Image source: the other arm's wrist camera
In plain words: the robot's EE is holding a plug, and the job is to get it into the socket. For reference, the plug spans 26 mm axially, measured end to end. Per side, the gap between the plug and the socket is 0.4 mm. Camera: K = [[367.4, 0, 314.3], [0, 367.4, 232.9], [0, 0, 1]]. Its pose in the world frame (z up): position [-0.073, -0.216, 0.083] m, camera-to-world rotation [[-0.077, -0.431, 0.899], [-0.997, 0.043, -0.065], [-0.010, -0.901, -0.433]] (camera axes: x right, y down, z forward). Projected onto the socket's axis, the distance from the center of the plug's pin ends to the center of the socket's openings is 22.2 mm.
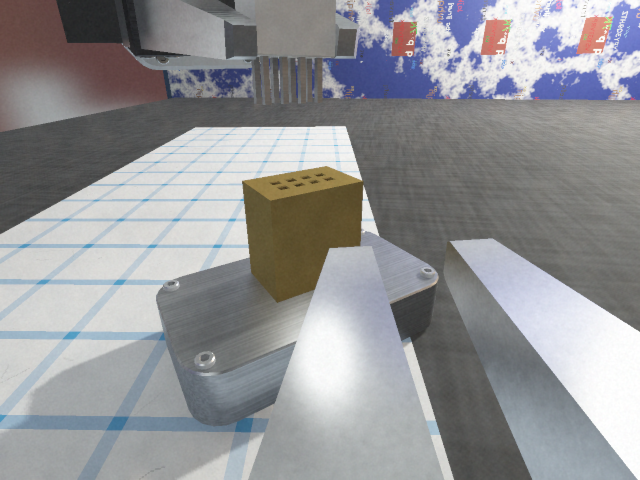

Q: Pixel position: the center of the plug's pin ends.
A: (288, 103)
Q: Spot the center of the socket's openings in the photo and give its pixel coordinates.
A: (302, 180)
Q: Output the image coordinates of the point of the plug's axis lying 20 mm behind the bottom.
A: (286, 15)
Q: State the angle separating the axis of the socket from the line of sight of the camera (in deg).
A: 73 degrees
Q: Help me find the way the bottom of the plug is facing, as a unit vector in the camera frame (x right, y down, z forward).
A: [0.00, 0.92, 0.39]
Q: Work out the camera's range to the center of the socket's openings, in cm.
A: 11.0 cm
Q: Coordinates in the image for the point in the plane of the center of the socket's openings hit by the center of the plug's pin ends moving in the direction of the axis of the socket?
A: (292, 184)
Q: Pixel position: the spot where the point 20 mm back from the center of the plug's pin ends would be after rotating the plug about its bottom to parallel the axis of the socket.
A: (285, 14)
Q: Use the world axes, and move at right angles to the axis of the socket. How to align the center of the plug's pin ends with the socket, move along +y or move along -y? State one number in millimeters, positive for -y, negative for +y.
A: 3
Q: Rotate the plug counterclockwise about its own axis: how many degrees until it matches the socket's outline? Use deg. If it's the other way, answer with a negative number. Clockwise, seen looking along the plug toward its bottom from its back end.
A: -1
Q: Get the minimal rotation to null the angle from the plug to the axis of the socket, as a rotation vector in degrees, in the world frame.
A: [-1, -3, 0]
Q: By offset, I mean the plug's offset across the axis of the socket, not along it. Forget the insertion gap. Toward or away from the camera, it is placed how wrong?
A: Too much toward the camera
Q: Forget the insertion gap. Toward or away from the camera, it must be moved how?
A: Away from the camera
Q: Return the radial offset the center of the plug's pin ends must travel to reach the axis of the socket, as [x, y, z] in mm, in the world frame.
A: [3.1, -3.1, 0.0]
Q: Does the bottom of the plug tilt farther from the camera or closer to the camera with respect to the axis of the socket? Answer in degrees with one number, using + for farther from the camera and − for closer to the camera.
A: -3
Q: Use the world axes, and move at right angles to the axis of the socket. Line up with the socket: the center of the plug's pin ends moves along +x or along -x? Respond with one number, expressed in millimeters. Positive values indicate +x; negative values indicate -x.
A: 3
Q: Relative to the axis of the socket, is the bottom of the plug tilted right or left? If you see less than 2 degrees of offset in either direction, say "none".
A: none
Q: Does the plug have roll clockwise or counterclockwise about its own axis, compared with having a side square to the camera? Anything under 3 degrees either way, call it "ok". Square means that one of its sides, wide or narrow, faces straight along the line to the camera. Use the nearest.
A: counterclockwise
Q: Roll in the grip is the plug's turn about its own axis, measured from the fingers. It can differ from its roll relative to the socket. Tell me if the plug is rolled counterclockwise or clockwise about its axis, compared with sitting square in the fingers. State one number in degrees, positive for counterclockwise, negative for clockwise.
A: 2
